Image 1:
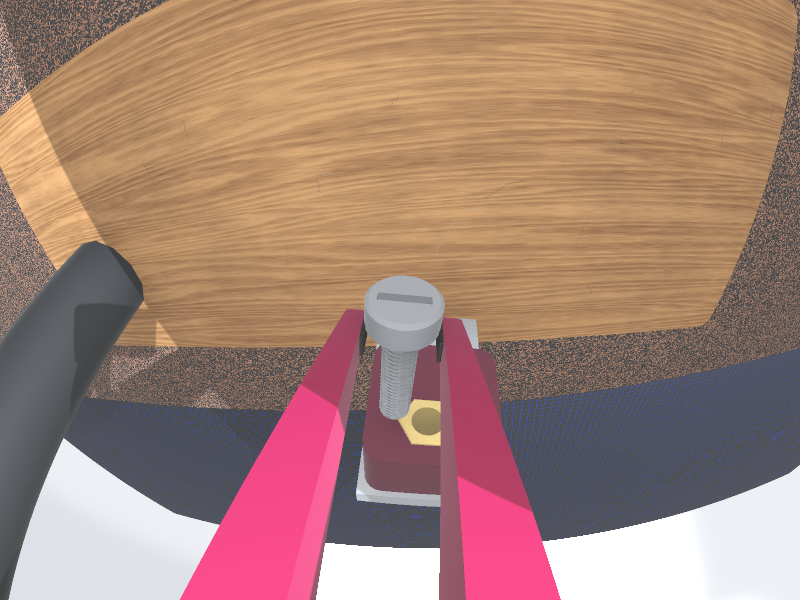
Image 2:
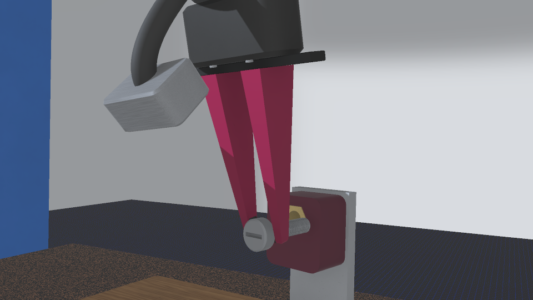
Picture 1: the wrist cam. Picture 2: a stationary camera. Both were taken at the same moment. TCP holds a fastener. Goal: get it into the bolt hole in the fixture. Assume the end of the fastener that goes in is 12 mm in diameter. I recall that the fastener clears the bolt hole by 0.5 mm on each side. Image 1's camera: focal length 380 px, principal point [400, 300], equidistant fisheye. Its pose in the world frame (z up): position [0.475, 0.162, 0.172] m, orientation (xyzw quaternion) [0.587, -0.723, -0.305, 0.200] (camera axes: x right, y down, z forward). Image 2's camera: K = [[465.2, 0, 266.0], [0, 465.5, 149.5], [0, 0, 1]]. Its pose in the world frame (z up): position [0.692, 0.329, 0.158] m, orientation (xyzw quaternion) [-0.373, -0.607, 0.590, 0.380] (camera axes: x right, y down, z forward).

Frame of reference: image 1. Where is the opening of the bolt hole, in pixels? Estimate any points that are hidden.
[427, 421]
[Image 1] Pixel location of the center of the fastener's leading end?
[394, 407]
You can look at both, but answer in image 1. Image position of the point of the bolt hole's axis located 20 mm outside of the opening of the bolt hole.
[434, 393]
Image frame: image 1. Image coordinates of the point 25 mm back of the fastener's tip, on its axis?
[398, 369]
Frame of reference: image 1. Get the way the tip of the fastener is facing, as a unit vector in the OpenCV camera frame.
[-0.06, 0.74, 0.67]
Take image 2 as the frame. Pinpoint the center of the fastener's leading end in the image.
[304, 224]
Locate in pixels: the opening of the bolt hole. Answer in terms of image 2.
[294, 218]
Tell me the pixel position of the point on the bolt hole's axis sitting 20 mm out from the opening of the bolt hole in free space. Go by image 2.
[278, 221]
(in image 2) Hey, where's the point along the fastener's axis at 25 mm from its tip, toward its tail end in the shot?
[283, 229]
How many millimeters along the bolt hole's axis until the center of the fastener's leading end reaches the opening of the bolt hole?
4 mm
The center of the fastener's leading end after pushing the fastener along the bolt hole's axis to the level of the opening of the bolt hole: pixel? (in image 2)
[307, 224]
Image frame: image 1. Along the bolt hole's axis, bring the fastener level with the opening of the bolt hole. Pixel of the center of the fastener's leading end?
[394, 412]
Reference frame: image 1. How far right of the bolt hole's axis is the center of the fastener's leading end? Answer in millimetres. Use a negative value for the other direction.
-14
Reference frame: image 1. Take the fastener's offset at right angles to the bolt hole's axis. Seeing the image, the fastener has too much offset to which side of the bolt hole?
The left
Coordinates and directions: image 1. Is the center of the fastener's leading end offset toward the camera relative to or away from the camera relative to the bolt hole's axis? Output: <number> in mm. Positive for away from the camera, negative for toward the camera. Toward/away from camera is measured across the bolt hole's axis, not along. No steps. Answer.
2
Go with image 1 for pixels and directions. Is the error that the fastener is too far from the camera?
Yes
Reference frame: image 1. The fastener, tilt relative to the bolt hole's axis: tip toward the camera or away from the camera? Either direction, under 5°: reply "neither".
neither
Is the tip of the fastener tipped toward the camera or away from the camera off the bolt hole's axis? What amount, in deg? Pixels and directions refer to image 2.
0°
